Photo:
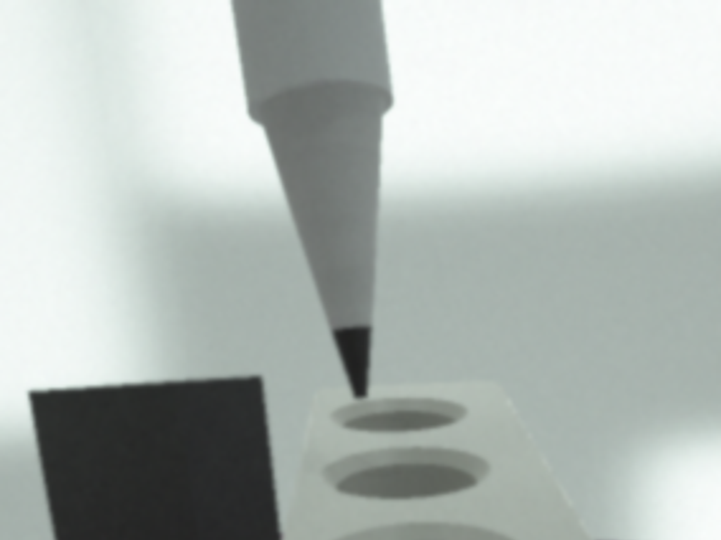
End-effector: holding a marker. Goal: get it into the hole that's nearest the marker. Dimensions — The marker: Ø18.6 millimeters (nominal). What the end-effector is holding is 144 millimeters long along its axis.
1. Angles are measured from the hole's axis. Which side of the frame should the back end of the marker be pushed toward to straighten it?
Right
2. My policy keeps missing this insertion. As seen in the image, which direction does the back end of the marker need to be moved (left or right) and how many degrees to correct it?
Right, 4 degrees
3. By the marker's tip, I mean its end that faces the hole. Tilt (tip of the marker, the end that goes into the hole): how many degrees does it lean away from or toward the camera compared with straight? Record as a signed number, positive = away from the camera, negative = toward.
-15°
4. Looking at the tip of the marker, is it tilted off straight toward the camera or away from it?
Toward
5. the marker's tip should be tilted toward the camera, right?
no
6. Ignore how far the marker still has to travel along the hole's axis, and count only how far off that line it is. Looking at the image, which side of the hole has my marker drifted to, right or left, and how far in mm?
Left, 6 mm
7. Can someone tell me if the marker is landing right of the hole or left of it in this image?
It's landing left of it.
